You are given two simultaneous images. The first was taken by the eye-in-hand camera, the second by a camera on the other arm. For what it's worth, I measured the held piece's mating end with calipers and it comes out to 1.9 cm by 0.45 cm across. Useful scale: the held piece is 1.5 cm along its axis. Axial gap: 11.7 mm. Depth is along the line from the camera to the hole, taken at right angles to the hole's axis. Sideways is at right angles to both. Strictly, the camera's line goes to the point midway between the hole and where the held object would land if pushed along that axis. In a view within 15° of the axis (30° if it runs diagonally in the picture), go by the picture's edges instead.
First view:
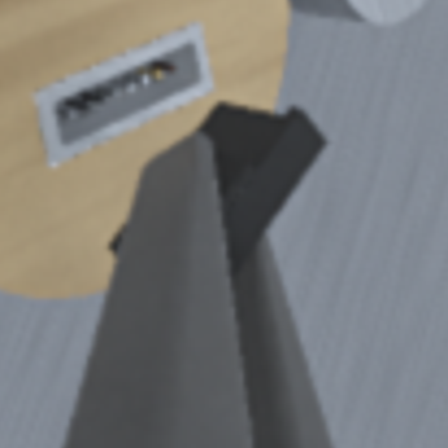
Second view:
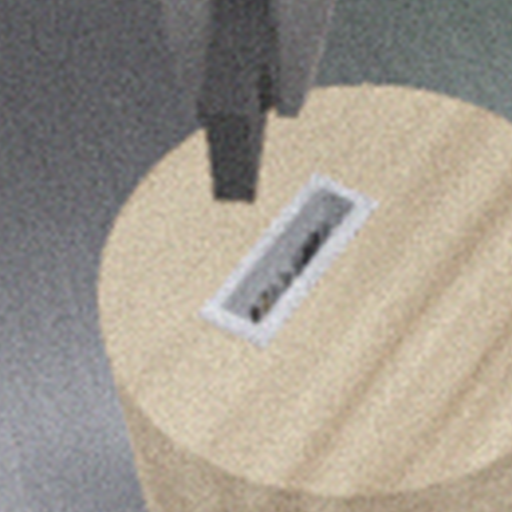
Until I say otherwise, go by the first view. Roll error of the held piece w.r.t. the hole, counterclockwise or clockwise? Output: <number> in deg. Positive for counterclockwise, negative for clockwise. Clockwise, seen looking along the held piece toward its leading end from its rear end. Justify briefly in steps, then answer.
Across its leading end, its midline runs from (117, 260) to (229, 112)
Matched to the hole, that would run from (99, 222) to (245, 148)
So it's rolled about 28° counterclockwise
Answer: 28
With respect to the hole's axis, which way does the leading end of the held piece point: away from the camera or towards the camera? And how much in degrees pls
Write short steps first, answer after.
Leading end at (175, 184)
10 mm back along its center line: (228, 200)
If it were straight, that would be at (230, 201)
The difference has a component of 2.3 px towards the camera
At about 7.77 px/mm, that's 2.3 / 7.77 = 0.3 mm
Its rear end leans asin(0.3 / 10) = 2° that way, so its leading end points away from the camera
Answer: Away, 2 degrees
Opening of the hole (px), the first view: (130, 92)
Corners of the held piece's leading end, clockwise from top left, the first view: (217, 98), (240, 126), (129, 275), (104, 245)
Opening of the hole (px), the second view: (289, 254)
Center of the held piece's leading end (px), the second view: (244, 135)
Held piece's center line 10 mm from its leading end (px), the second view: (238, 69)
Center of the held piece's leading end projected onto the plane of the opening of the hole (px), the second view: (254, 206)
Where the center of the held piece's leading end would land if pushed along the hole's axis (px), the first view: (116, 165)
